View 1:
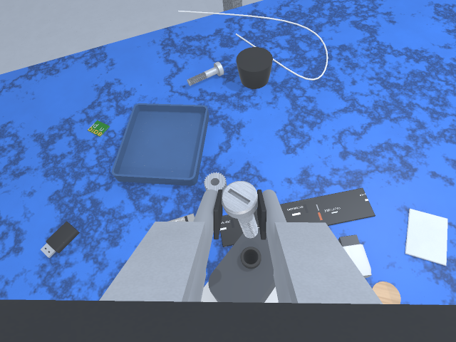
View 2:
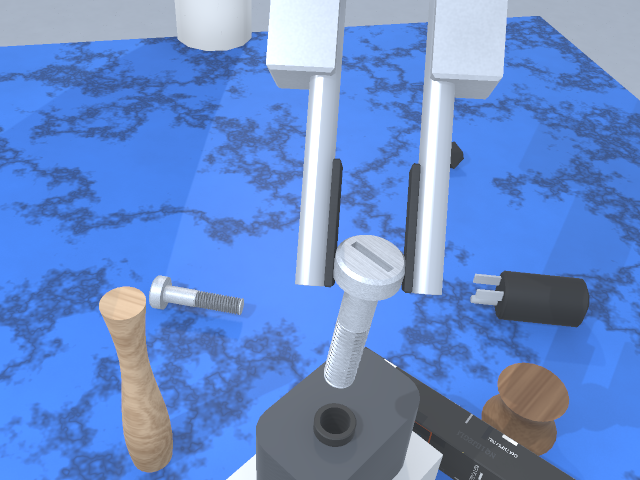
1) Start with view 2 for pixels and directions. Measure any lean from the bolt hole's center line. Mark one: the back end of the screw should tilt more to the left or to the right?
left
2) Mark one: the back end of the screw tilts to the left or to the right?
right
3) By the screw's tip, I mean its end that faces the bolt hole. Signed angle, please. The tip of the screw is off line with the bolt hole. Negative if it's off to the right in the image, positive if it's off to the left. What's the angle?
5°
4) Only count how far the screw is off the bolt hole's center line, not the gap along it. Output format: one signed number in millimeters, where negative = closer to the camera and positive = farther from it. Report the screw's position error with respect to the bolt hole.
-7
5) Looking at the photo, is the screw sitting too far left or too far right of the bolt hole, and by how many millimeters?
Too far left, 1 mm
